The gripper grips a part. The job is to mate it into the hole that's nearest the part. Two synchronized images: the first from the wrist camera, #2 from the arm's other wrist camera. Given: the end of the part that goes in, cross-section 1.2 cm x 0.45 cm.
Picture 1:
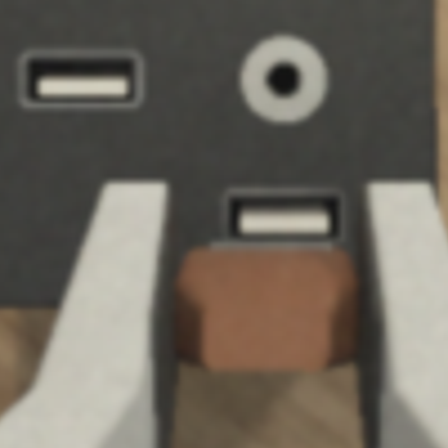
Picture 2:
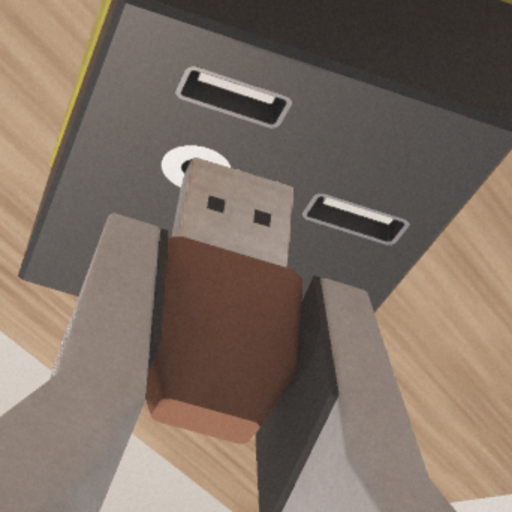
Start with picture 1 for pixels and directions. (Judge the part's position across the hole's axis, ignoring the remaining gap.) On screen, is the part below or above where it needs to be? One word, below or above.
below
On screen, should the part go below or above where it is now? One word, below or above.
above
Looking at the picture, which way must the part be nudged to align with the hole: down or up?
Up
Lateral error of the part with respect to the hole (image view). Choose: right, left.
Left
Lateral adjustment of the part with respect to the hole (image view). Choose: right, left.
Right
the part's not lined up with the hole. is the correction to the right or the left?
to the right
